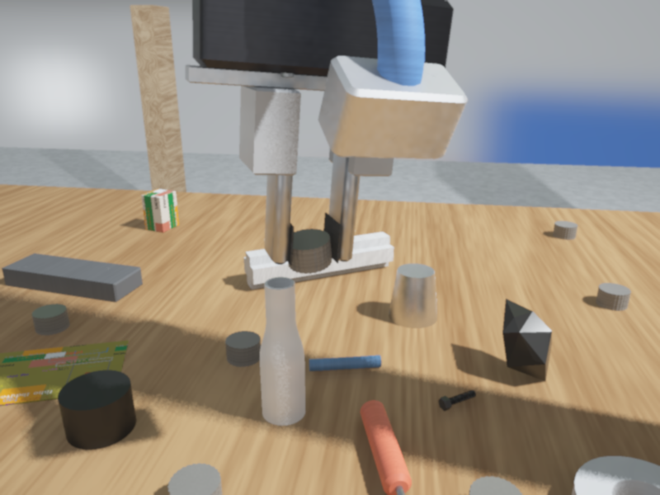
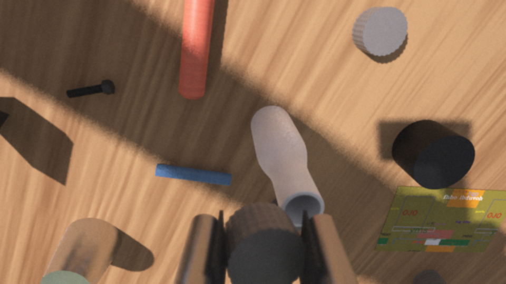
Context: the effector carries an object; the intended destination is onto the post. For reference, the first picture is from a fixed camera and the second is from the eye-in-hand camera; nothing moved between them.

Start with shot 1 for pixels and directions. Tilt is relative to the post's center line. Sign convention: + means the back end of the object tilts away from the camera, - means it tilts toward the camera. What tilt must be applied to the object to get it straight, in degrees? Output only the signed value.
+8
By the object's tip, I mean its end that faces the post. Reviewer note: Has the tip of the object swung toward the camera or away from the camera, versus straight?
The tip has swung 8° away from the camera.
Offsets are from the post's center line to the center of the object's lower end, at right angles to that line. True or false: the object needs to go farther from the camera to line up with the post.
False
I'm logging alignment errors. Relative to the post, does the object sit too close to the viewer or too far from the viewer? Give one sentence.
It sits too far from the viewer.
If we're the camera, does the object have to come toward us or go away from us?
toward us
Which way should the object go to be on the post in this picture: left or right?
left
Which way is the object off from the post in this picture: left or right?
right
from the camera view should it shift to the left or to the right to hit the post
to the left
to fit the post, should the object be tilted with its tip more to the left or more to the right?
left
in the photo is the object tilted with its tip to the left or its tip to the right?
right
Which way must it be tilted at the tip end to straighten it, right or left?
left
